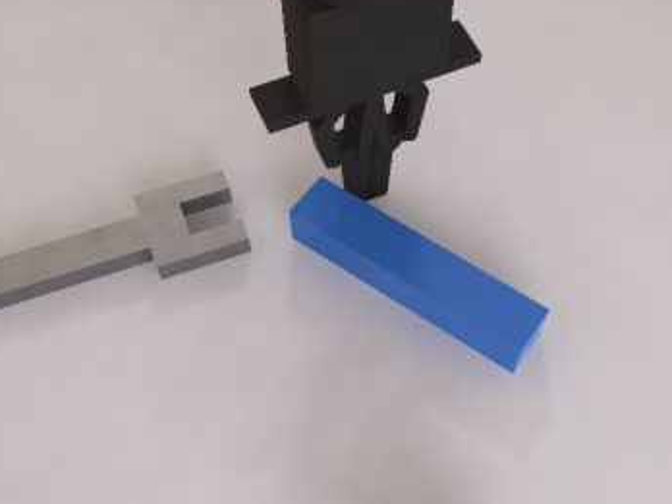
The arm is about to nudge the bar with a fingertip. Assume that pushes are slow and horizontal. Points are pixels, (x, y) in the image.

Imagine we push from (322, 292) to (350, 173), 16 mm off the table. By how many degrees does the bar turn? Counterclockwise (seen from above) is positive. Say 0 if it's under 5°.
-31

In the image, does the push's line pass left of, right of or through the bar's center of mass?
Left of it

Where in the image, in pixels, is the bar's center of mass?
(414, 271)

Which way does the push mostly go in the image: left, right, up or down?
up
